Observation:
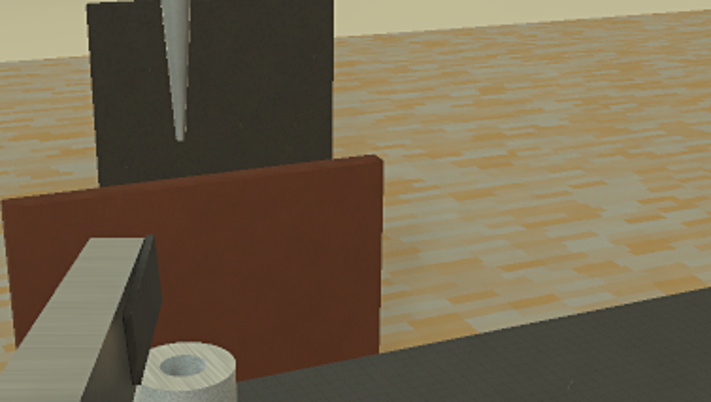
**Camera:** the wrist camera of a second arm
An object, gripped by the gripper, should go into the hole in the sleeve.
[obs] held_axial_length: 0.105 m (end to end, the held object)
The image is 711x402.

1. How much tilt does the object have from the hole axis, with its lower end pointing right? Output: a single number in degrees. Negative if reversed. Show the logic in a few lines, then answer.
Lower end at [180, 139]
20 mm back along its center line: [177, 34]
If it were straight, that would be at [176, 34]
The difference has a component of 0.9 px right
At about 5.51 px/mm, that's 0.9 / 5.51 = 0.2 mm
Its tail end leans asin(0.2 / 20) = 1° that way, so its lower end points left
So: -1
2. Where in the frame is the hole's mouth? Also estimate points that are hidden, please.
[183, 365]
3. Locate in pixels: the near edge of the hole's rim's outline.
[183, 376]
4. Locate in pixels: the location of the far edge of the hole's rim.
[183, 355]
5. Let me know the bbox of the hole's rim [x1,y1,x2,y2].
[159, 355, 206, 376]
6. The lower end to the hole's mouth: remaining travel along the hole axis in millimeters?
48.3 mm
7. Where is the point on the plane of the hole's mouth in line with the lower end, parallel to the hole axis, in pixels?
[190, 365]
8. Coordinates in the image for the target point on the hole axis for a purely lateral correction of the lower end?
[173, 139]
